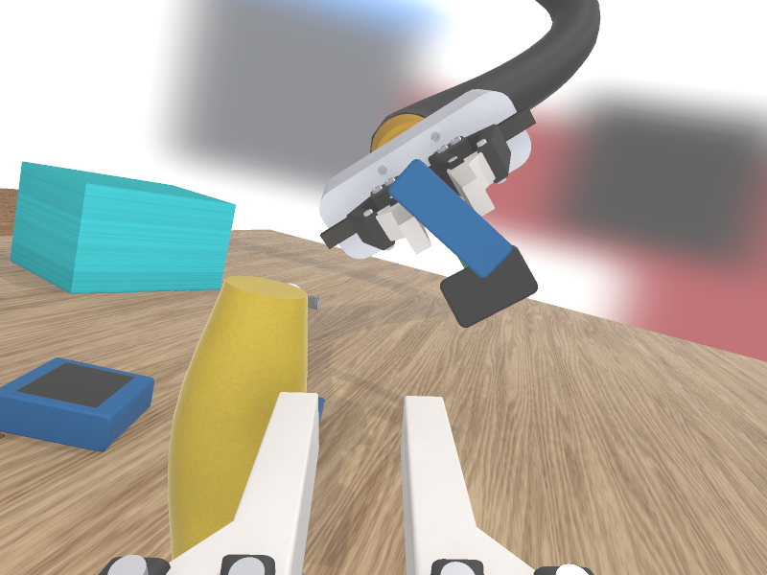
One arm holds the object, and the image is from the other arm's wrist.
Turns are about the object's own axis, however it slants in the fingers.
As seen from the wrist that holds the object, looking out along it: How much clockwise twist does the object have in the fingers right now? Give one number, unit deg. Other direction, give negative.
17
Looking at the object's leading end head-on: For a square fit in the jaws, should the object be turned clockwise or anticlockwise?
clockwise
